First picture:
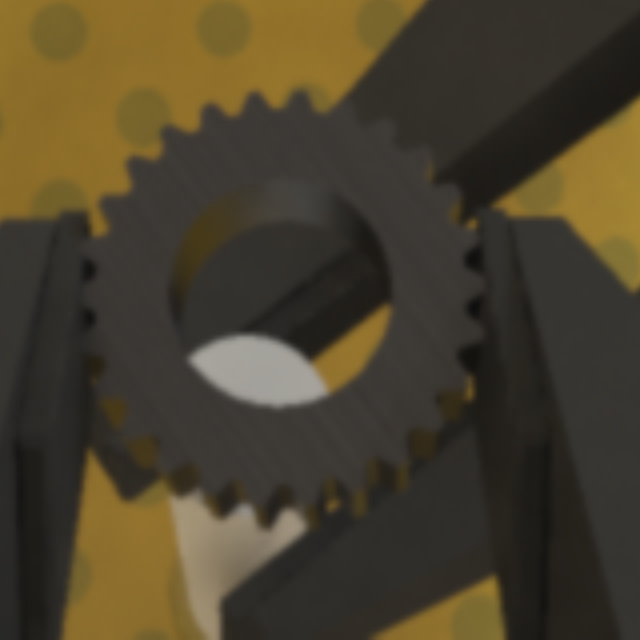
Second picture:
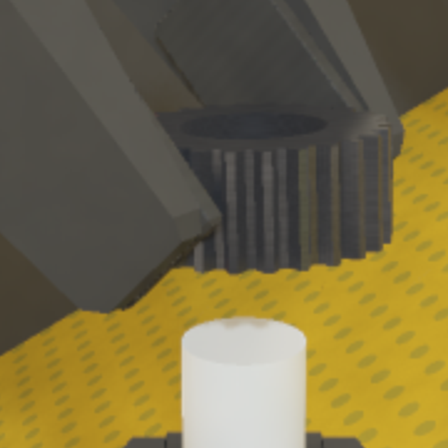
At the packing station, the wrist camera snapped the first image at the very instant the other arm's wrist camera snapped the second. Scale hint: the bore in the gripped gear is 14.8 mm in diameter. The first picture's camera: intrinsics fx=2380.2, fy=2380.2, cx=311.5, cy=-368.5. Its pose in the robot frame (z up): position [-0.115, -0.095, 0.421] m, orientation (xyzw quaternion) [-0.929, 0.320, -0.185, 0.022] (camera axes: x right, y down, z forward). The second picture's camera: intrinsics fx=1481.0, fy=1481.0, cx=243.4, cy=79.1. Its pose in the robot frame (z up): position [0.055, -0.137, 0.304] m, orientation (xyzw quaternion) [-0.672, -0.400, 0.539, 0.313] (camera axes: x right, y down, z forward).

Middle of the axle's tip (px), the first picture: [245, 424]
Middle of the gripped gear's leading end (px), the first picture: [286, 325]
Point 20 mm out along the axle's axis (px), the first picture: [241, 353]
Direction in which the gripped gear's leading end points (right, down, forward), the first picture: [0.02, 0.47, 0.88]
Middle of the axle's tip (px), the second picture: [243, 340]
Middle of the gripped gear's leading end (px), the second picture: [255, 236]
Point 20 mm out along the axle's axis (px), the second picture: [243, 155]
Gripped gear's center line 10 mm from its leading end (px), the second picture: [253, 137]
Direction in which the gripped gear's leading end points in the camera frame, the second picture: [0.03, 0.99, 0.15]
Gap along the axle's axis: 12.9 mm
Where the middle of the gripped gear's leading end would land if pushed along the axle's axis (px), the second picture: [255, 358]
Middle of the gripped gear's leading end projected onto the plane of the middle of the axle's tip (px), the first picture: [285, 373]

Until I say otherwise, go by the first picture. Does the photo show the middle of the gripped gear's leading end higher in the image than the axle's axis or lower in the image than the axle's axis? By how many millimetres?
Higher, 3.8 mm

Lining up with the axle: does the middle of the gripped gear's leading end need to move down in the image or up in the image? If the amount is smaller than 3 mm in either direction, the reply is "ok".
Down

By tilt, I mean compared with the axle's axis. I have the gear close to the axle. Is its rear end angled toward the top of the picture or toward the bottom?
Bottom

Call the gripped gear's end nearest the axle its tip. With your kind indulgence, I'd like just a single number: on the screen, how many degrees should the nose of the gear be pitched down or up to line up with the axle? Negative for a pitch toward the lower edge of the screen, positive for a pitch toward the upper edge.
-4°

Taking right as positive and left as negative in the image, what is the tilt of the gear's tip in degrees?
2°

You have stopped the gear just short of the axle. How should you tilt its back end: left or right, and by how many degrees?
Right, 2°

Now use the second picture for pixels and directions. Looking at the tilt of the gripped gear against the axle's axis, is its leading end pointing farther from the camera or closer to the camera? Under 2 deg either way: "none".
Closer

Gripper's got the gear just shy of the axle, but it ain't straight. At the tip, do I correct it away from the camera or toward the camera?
Away
